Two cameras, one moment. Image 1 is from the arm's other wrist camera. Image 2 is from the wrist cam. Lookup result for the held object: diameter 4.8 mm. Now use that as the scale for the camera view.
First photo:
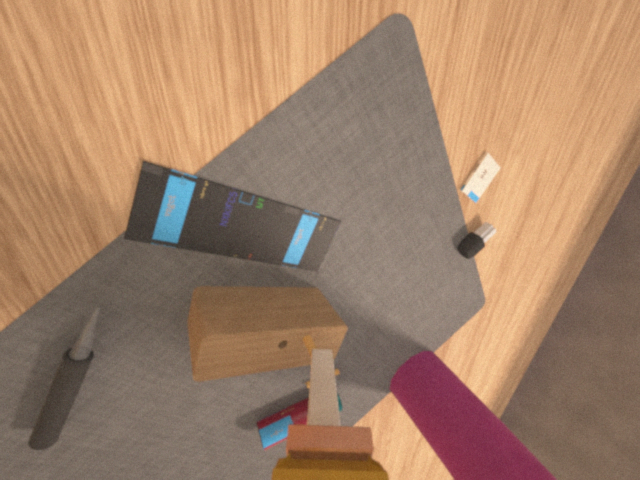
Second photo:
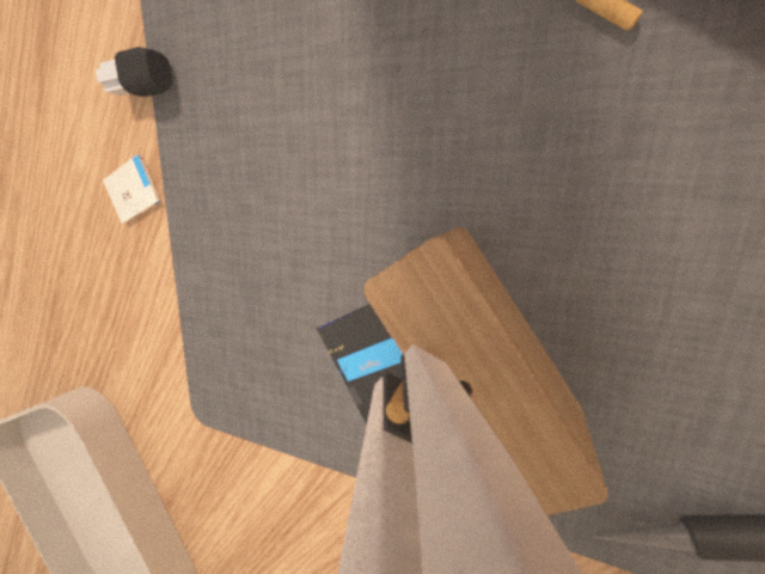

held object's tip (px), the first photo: (306, 337)
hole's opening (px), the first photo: (283, 344)
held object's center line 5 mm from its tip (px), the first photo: (310, 344)
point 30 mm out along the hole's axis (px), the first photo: (305, 393)
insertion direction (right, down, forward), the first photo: [-0.43, -0.44, 0.79]
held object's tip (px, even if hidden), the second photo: (426, 357)
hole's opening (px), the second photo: (462, 389)
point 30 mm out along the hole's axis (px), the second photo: (440, 465)
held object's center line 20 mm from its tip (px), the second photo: (409, 389)
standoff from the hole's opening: 0.3 mm
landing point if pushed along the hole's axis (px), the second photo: (426, 357)
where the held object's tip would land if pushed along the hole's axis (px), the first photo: (306, 337)
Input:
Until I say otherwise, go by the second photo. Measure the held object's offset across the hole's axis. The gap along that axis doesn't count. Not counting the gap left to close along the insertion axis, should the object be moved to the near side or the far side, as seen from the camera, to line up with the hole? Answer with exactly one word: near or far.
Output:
far
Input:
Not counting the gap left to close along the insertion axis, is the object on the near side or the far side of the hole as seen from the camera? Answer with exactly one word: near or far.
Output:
near
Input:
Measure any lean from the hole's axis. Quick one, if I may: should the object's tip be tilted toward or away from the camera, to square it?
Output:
Toward
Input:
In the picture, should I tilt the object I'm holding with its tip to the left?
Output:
No
